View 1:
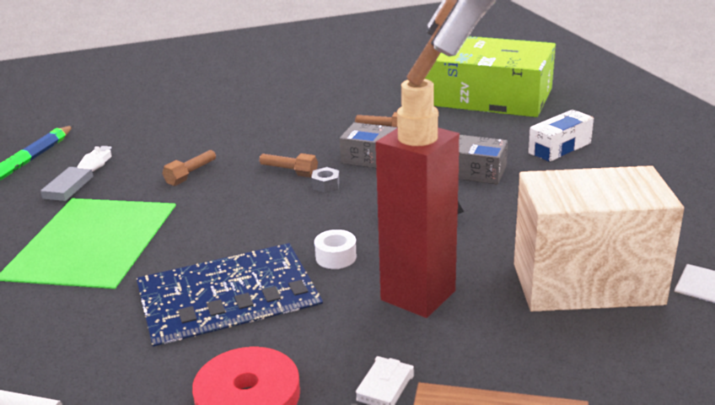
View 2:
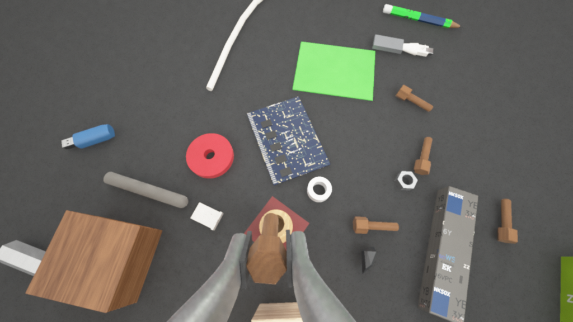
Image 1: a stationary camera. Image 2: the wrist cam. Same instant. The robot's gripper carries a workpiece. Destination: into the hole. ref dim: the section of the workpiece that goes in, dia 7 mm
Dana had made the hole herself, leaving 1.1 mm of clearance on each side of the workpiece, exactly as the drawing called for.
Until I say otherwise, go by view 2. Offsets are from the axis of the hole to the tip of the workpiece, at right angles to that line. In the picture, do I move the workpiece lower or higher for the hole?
Move it lower in the picture.
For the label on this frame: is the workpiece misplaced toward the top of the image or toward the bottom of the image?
Top
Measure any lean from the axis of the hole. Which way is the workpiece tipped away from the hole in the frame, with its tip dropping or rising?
rising
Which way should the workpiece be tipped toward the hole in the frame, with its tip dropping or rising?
dropping
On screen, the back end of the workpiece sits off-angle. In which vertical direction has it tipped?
Down
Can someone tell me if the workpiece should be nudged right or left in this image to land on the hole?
It should be nudged right.
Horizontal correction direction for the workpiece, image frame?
right
